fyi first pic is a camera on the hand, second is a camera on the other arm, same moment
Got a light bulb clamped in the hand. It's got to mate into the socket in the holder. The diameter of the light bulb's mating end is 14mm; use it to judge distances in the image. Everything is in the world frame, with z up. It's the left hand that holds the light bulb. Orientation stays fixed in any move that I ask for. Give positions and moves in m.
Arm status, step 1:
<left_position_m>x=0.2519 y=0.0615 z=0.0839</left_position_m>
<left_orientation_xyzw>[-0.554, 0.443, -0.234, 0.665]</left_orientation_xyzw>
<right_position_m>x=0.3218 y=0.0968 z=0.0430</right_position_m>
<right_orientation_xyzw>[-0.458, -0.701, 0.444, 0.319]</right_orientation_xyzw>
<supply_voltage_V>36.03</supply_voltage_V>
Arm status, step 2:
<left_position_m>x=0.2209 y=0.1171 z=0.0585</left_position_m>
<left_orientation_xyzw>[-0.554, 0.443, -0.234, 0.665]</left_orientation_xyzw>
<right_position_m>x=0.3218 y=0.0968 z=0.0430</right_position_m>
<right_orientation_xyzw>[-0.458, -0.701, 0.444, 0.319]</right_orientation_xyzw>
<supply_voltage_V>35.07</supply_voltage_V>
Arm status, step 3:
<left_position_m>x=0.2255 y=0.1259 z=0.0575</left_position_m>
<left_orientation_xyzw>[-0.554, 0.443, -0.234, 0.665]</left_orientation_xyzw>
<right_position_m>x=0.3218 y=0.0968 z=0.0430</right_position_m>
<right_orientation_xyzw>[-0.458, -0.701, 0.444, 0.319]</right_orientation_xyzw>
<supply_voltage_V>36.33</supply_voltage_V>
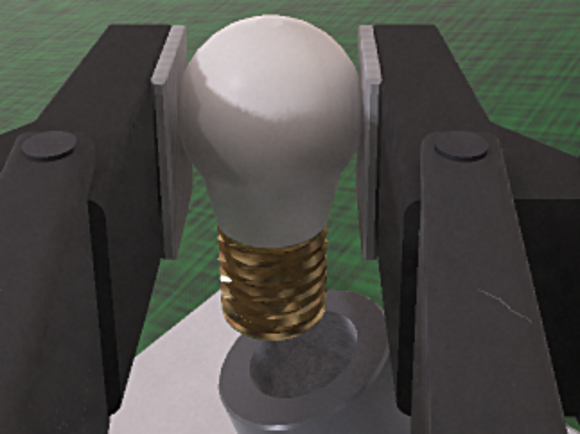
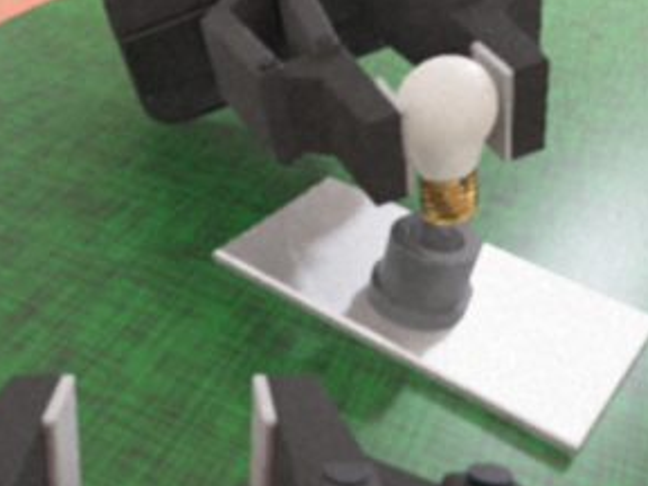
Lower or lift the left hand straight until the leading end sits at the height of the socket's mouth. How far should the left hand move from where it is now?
x=0.0000 y=0.0000 z=-0.0081

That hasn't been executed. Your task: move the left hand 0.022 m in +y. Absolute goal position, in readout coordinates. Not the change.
x=0.2255 y=0.1479 z=0.0575
